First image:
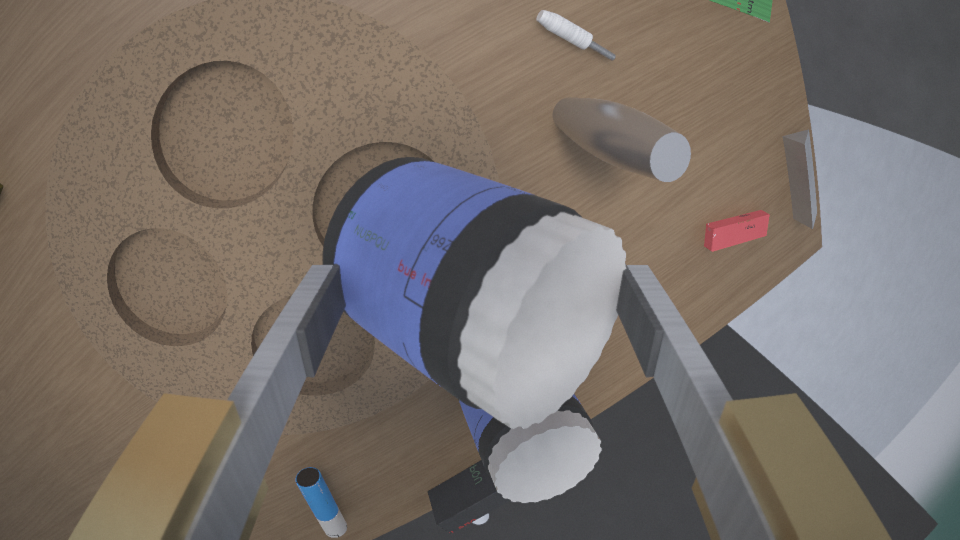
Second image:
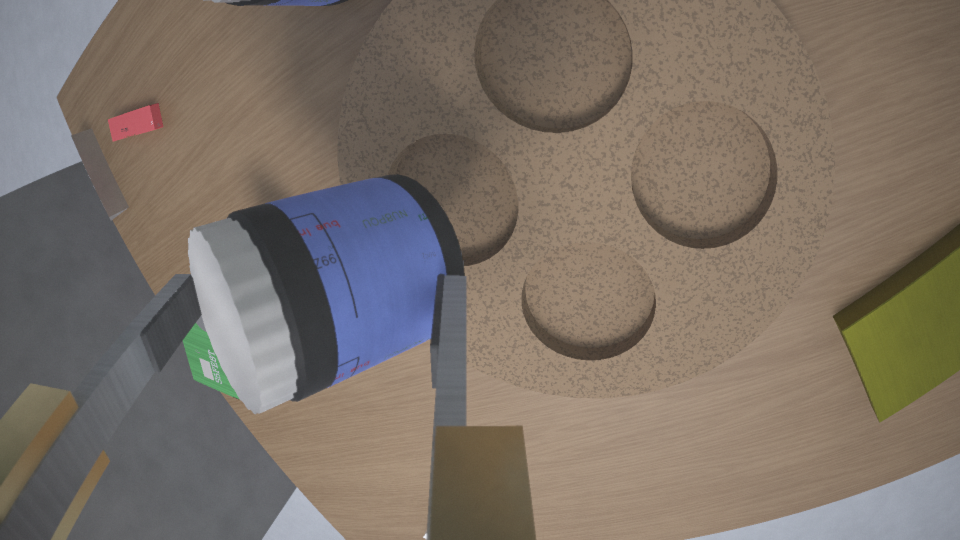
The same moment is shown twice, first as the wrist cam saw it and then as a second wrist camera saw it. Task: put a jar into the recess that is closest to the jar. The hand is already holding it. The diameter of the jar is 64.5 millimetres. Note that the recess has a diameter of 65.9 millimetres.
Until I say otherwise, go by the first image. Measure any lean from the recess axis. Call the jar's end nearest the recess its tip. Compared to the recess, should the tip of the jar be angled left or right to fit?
Right.
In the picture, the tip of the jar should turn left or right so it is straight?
right
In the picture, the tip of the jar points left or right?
left
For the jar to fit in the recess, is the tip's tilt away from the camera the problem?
No
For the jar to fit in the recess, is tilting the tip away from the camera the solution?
Yes
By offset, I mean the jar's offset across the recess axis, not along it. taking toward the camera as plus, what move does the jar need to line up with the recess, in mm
-5.3 mm
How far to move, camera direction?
5.3 mm away from the camera.
